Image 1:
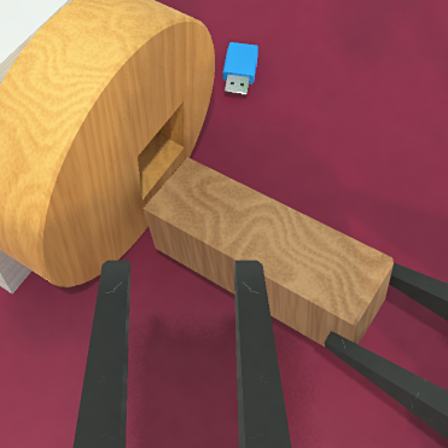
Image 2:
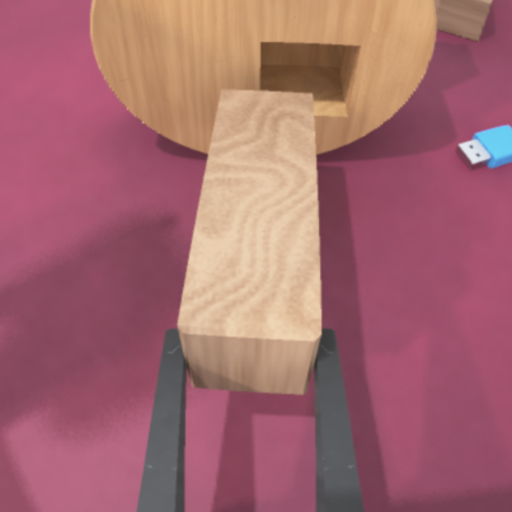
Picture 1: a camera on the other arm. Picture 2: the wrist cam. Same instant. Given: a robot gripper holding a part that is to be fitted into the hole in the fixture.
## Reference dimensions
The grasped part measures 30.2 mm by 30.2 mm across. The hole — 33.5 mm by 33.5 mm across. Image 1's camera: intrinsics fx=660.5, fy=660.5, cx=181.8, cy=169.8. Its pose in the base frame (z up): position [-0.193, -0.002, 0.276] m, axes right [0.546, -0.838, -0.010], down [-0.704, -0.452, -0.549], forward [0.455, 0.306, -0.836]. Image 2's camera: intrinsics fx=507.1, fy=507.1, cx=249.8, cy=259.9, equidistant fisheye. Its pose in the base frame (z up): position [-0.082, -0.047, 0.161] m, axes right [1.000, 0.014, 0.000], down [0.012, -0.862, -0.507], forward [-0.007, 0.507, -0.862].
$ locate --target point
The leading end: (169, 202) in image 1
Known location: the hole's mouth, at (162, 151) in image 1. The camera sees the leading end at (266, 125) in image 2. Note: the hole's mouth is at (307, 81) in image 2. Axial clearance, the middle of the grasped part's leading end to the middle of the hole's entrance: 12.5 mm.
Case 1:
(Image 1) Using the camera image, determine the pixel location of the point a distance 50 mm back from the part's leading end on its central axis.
(270, 256)
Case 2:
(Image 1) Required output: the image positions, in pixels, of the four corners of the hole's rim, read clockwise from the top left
(183, 100), (184, 147), (142, 200), (137, 156)
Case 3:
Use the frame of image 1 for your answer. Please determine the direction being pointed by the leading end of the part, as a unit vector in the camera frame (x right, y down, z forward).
[-0.80, -0.40, 0.45]
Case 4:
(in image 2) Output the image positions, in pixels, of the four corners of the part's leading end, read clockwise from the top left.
(225, 90), (308, 94), (302, 157), (227, 153)
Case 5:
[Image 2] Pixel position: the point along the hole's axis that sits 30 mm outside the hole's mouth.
(313, 141)
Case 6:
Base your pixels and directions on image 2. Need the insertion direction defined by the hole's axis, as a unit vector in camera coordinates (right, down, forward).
[0.01, -0.86, 0.51]
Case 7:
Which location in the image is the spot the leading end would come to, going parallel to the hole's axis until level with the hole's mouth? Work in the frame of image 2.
(265, 101)
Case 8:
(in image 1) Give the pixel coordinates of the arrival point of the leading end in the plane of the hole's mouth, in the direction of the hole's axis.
(144, 188)
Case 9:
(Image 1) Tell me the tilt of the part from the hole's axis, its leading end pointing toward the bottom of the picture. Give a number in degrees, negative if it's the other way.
1
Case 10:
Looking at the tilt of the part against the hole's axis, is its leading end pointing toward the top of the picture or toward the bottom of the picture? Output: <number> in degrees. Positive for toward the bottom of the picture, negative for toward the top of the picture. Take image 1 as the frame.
1
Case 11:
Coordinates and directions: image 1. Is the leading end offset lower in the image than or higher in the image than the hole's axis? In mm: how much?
lower, 18 mm
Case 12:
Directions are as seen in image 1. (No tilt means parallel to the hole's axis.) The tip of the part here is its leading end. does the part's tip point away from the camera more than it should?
yes
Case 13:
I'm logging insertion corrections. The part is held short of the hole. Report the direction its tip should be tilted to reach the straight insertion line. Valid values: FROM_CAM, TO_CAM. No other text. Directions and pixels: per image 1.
TO_CAM
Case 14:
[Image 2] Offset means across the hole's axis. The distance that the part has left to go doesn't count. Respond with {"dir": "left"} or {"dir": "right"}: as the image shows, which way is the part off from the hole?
{"dir": "left"}
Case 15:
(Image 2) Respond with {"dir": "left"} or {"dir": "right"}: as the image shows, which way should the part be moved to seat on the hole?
{"dir": "right"}
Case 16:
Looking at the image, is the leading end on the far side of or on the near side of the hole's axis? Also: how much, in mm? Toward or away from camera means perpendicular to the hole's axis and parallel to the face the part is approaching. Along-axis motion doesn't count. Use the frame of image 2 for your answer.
far side, 9 mm
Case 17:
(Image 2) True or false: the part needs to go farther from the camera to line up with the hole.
False
